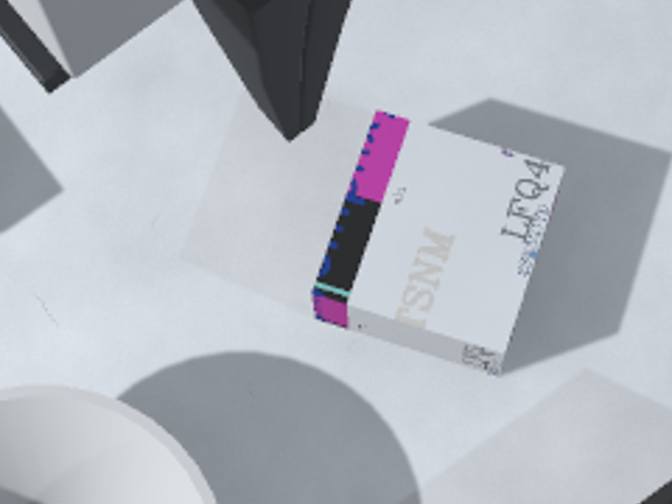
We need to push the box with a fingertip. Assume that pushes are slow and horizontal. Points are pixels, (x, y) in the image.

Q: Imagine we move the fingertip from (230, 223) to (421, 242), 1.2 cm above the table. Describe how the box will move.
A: It slides along with almost no turn.

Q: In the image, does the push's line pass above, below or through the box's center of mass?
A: Through it

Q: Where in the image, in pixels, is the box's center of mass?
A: (438, 244)

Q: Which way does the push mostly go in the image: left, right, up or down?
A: right
